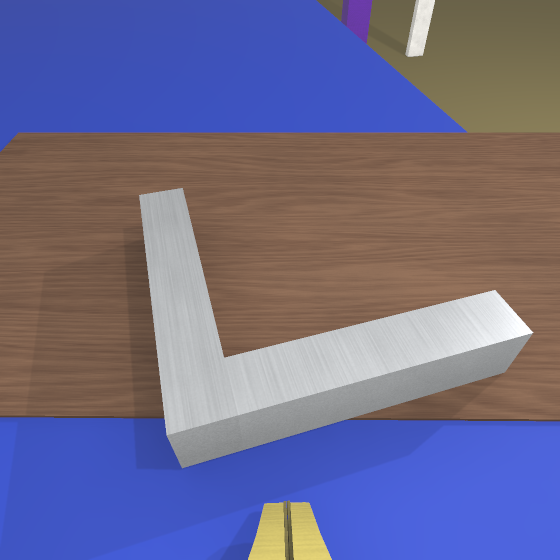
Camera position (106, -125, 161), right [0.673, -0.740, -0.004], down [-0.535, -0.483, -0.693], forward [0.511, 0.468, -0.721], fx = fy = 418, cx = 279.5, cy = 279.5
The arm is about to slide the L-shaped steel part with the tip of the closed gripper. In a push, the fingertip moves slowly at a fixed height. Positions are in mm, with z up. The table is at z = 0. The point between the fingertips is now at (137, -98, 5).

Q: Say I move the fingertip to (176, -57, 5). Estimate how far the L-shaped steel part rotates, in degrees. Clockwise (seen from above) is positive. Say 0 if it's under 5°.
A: 0

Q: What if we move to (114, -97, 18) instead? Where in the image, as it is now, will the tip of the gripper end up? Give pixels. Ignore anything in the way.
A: (229, 559)

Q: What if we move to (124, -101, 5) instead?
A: (264, 551)

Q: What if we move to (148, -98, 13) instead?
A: (308, 478)
